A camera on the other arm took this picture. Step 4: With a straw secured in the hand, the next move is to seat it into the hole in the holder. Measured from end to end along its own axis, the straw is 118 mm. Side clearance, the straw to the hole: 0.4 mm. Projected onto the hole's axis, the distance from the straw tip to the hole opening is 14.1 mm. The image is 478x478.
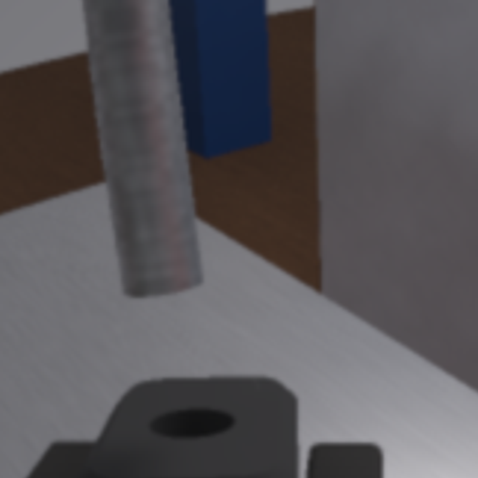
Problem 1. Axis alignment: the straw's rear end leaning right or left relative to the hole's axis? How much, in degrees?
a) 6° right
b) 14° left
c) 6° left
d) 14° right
c
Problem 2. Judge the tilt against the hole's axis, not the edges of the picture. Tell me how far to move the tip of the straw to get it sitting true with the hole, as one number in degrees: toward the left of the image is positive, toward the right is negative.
6°
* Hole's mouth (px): (192, 422)
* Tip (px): (163, 286)
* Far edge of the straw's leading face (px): (163, 279)
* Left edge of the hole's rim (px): (149, 425)
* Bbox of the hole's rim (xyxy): [149, 408, 235, 438]
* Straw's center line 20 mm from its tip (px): (135, 86)
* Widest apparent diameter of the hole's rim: 86 px
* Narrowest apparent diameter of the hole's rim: 29 px
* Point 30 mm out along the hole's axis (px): (178, 126)
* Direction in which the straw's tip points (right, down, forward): [0.10, 0.94, 0.32]
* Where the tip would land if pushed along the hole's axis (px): (172, 421)
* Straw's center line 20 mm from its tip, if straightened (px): (155, 84)
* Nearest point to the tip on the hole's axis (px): (184, 287)
